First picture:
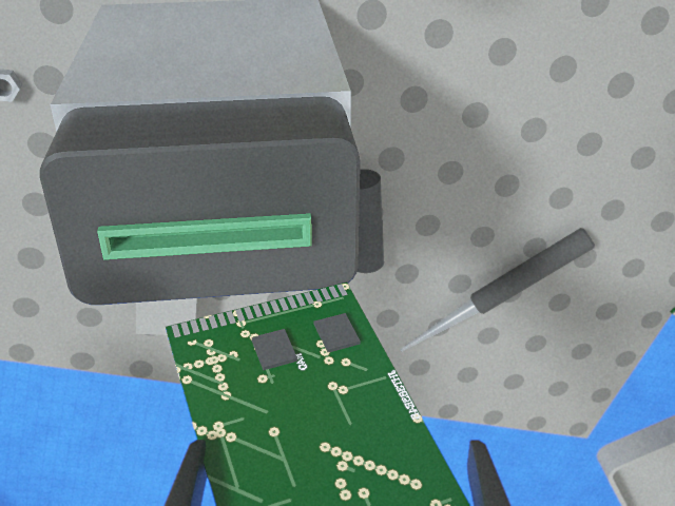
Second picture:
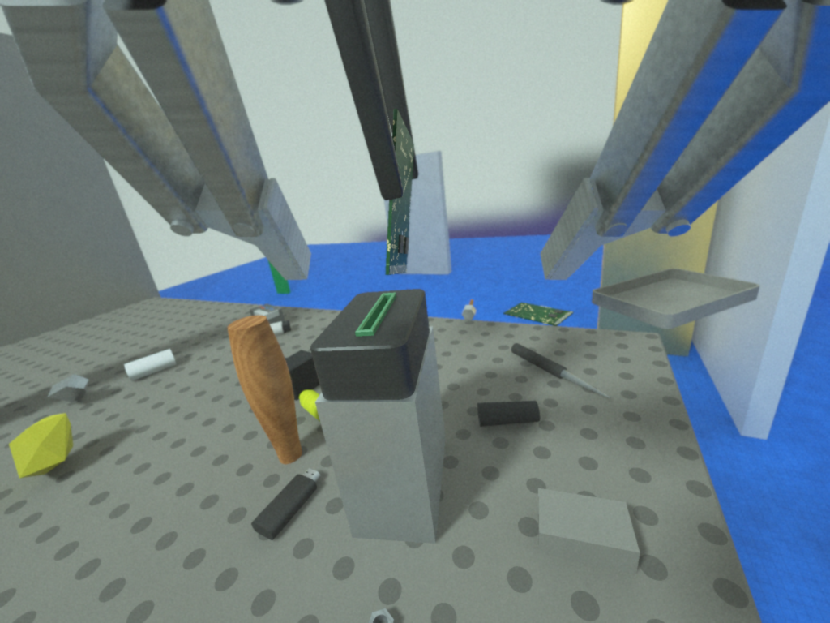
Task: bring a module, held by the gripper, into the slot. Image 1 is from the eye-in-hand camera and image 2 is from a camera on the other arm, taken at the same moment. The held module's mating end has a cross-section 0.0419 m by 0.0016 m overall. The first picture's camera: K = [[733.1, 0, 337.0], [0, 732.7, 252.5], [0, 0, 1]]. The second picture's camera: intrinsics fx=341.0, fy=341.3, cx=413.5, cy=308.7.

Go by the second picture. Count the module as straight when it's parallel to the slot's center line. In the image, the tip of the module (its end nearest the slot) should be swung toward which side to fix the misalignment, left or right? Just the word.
right
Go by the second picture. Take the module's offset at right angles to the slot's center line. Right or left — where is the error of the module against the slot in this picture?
Right
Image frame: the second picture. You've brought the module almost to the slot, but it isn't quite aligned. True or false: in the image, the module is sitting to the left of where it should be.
False
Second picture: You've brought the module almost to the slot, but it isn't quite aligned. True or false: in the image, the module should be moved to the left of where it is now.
True
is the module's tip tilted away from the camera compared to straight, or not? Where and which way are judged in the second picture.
no
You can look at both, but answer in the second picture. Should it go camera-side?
Yes.
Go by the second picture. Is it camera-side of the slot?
No.
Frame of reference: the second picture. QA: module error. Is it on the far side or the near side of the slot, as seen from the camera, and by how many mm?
Far side, 8.0 mm
